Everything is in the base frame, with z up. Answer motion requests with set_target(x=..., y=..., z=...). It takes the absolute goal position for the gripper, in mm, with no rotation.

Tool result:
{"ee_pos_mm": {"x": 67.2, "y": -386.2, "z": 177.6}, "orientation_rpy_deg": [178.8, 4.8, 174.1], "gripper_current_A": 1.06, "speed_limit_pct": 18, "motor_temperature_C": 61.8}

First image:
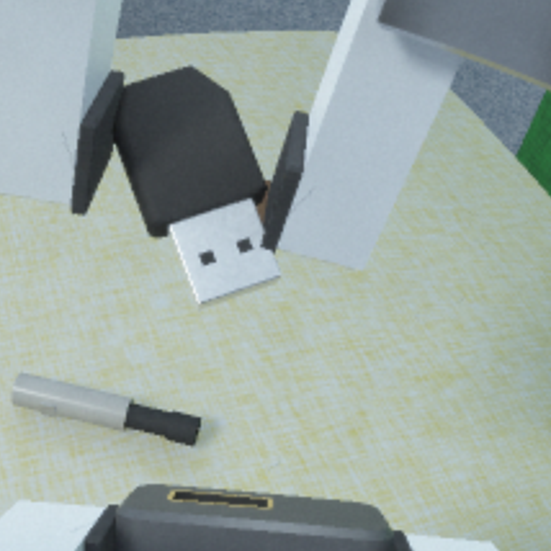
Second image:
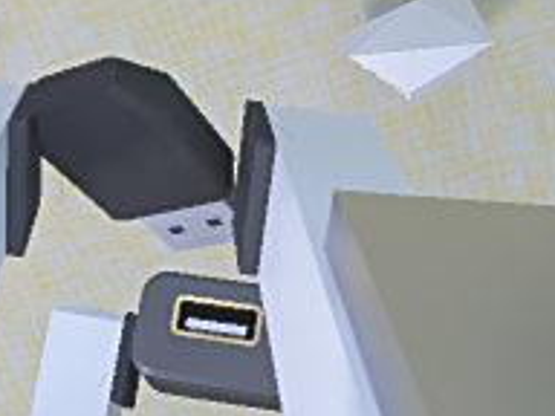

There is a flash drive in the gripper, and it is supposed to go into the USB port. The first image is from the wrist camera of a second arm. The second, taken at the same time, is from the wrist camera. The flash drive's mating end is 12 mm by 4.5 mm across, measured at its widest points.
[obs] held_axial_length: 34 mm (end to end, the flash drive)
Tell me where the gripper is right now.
{"x": 67.2, "y": -386.2, "z": 177.6}
